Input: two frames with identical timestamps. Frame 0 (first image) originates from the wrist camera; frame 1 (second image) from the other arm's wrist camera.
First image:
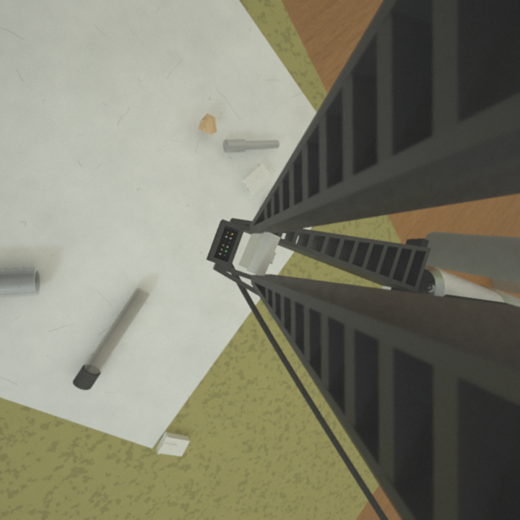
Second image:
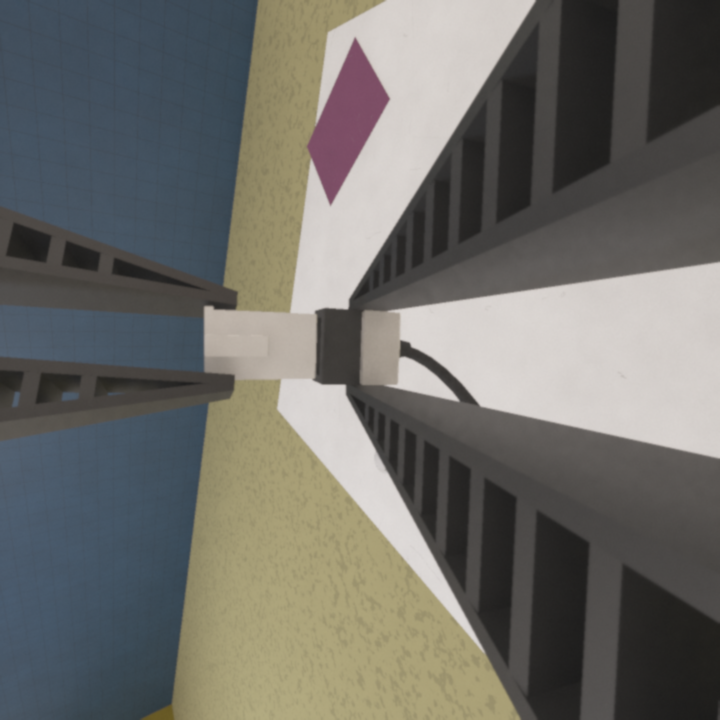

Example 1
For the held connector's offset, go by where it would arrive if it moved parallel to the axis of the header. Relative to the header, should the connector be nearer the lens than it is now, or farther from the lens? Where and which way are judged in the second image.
Farther

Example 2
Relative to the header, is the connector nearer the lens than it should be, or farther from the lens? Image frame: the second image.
Nearer
